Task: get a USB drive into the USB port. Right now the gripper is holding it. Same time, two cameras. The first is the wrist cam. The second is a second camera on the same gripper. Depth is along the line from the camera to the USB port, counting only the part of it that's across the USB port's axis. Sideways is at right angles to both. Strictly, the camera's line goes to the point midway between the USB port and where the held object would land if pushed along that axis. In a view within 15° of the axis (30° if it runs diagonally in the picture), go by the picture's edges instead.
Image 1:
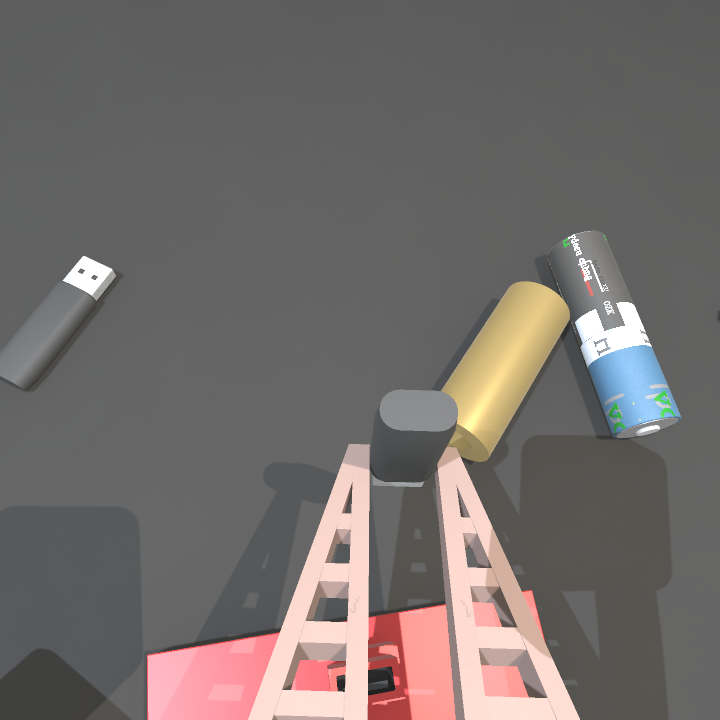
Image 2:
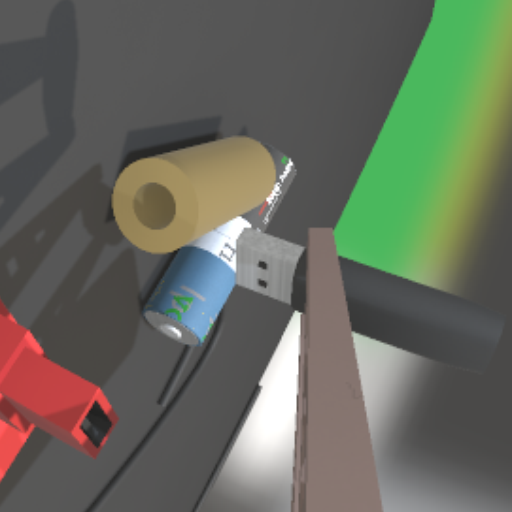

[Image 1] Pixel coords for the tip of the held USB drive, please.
(397, 477)
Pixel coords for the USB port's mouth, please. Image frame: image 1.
(365, 683)
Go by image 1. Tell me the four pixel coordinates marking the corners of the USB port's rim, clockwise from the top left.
(335, 676), (391, 665), (395, 690), (338, 701)
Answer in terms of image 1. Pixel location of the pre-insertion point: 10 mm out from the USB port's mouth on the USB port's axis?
(369, 688)
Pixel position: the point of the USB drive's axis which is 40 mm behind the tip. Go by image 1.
(413, 426)
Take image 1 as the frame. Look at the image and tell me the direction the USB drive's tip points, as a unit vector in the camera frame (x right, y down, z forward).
[-0.02, 0.41, 0.91]
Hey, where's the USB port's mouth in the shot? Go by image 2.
(96, 425)
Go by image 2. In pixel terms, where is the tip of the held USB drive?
(239, 255)
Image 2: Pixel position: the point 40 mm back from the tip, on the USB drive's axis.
(447, 329)
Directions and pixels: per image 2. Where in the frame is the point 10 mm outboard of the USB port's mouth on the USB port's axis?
(155, 456)
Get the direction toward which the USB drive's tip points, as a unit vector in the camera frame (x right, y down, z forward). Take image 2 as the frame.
[-0.91, -0.30, 0.30]
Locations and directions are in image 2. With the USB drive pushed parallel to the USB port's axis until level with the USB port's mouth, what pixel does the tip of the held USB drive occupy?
(231, 252)
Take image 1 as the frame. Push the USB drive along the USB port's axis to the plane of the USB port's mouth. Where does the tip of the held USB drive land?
(396, 478)
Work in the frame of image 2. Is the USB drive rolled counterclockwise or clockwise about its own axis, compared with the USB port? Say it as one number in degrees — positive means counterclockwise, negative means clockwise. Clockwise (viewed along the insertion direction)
-10
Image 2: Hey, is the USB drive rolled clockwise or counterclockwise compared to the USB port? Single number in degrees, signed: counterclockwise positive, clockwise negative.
-10
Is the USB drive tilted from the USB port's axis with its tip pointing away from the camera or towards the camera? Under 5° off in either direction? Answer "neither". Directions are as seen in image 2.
neither
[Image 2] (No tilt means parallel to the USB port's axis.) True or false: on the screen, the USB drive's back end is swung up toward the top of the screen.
True
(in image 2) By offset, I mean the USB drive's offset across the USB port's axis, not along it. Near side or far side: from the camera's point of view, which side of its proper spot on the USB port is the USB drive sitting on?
Far side
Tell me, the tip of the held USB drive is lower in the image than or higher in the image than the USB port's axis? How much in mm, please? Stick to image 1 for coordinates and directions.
higher, 44.0 mm
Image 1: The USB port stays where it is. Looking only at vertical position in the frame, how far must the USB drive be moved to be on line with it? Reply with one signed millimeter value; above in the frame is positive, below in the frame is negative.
-44.0 mm
